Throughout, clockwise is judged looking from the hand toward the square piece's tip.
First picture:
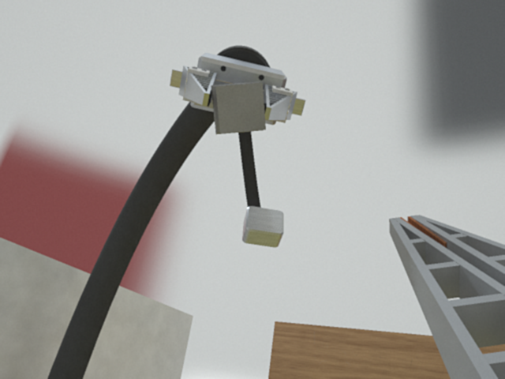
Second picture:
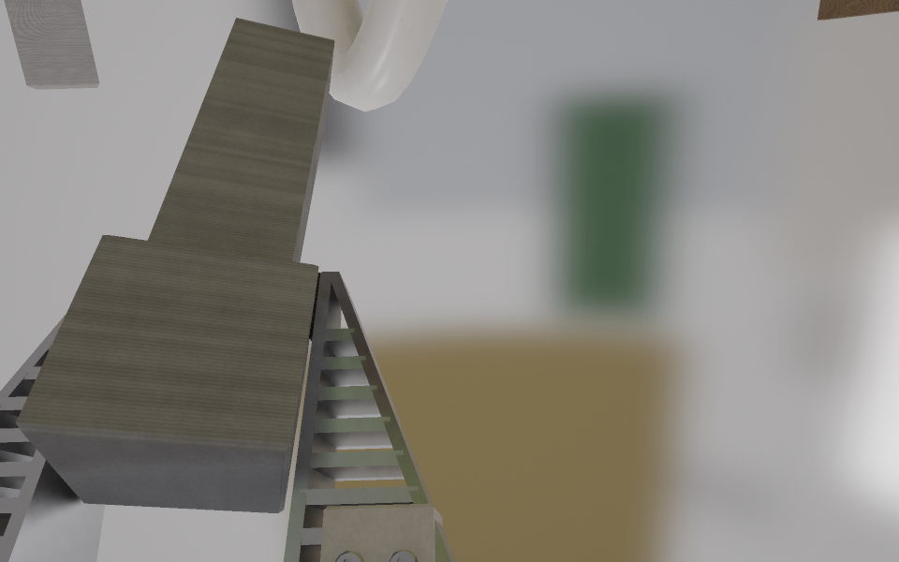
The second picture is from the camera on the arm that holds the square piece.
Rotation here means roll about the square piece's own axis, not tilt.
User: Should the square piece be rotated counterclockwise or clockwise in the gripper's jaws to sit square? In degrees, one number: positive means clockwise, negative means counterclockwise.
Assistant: -17
